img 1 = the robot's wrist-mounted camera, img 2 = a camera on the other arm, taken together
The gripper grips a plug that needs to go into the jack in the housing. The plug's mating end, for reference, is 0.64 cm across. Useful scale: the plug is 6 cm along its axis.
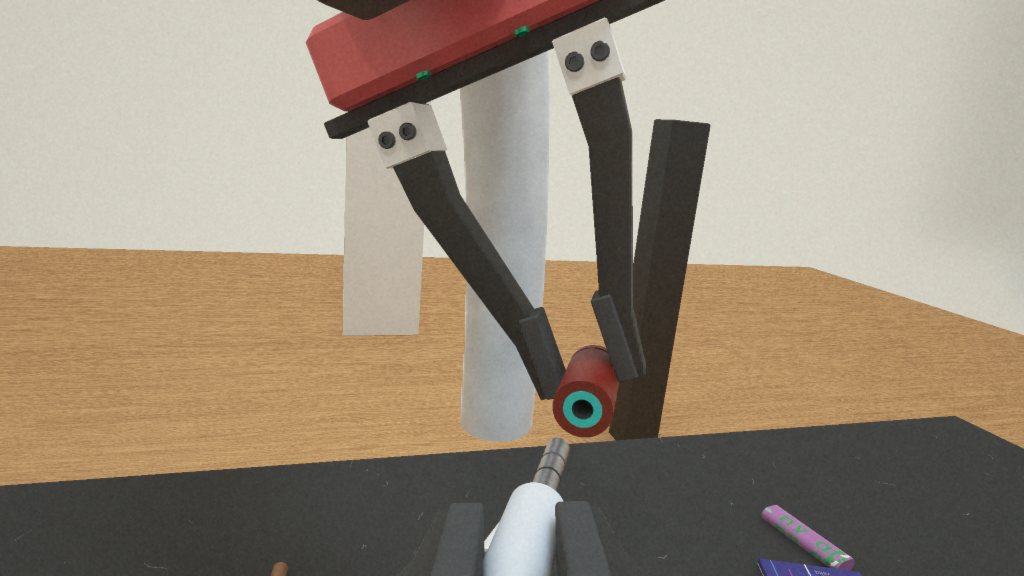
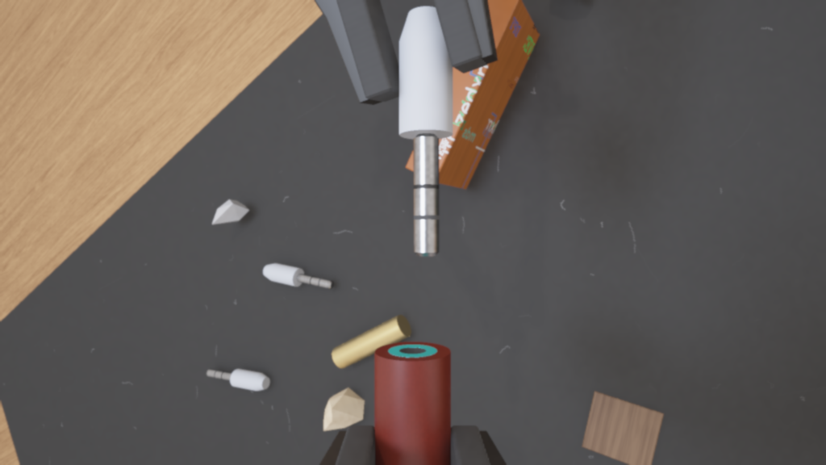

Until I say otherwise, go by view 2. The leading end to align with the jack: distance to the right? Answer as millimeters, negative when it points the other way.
-4
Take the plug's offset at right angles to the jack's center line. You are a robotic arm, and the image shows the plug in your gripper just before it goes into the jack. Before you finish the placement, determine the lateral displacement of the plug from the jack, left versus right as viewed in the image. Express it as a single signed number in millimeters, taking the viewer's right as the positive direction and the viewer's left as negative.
+4 mm
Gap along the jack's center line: 24 mm
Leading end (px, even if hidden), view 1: [558, 446]
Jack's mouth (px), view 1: [582, 409]
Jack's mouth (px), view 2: [412, 350]
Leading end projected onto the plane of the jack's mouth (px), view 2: [426, 351]
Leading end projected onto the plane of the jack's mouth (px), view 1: [571, 410]
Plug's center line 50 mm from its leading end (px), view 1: [517, 567]
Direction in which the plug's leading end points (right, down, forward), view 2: [0.00, 1.00, 0.01]
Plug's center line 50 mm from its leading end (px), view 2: [426, 53]
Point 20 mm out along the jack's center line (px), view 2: [412, 270]
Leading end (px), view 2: [426, 255]
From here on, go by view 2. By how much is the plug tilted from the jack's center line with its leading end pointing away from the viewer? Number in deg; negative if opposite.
0
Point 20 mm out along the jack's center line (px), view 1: [573, 439]
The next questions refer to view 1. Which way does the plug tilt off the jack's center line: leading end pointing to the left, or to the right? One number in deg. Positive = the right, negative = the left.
0
